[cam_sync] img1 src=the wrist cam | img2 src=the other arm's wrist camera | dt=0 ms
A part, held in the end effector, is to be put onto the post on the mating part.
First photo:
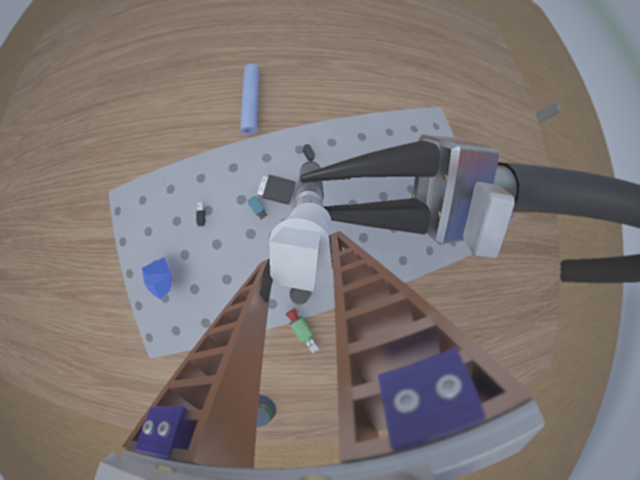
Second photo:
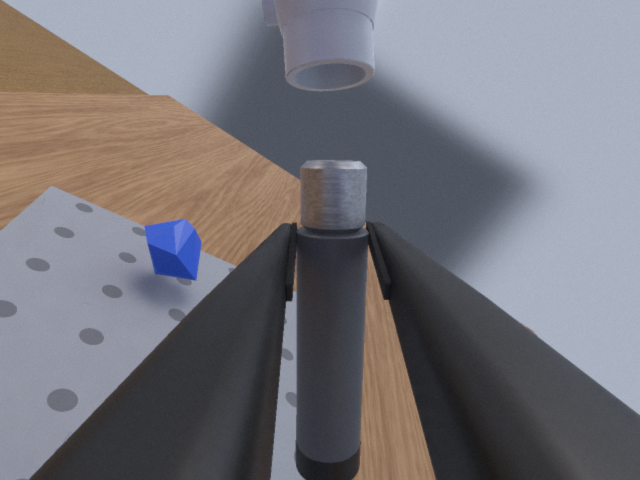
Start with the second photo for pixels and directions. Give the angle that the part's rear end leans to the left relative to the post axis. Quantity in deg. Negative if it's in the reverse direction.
5
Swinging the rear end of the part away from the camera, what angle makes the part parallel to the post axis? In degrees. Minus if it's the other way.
-10
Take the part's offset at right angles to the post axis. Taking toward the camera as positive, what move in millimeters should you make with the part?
-1.7 mm
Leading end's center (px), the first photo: (310, 221)
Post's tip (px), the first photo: (308, 205)
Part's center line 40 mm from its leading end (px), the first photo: (296, 258)
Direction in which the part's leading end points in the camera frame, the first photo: [0.17, -0.55, 0.82]
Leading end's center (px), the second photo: (330, 77)
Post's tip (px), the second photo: (334, 160)
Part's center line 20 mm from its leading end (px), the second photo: (326, 7)
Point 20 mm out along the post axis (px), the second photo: (335, 93)
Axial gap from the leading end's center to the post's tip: 24.2 mm
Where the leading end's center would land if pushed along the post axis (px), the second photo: (328, 161)
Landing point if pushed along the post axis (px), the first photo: (311, 207)
